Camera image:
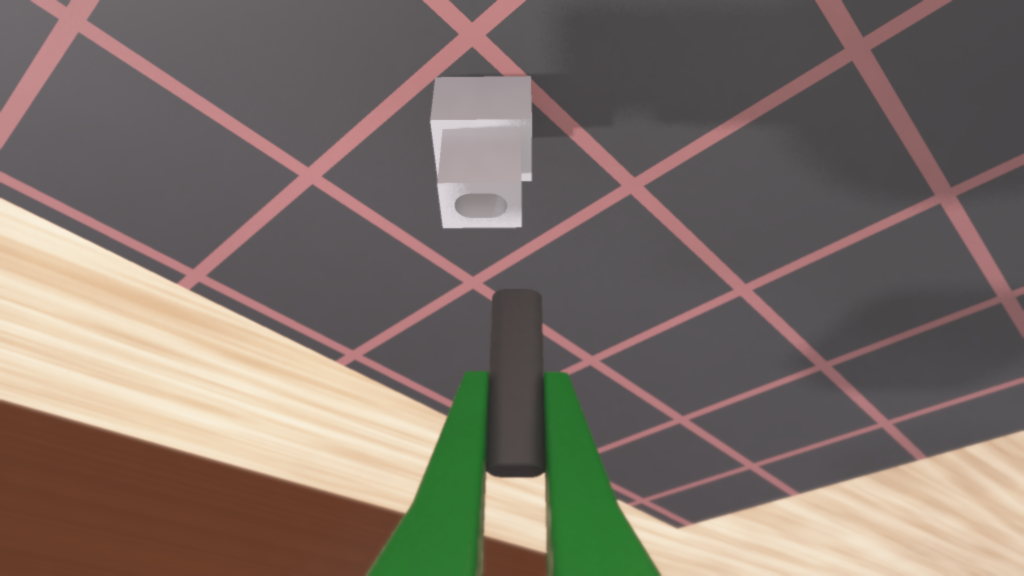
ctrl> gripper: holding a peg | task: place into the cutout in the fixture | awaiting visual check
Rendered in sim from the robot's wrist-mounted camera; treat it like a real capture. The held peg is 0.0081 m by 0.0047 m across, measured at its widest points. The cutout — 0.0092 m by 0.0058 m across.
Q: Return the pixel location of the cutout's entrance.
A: [480, 205]
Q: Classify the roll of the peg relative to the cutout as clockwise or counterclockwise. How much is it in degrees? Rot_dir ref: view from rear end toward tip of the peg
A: Clockwise, 0.8°
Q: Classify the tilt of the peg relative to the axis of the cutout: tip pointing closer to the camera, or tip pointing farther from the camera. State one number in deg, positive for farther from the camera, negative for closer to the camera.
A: -1.1
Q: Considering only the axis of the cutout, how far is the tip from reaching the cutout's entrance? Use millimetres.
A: 18 mm
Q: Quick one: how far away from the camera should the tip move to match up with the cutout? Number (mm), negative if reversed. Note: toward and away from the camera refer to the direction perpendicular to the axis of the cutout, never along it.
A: -3
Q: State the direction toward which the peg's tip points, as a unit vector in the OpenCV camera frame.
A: [0.01, -0.79, 0.61]
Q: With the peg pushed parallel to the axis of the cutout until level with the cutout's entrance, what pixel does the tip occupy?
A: [516, 218]
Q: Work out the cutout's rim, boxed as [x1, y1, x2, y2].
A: [454, 193, 507, 217]
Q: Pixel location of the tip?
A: [516, 297]
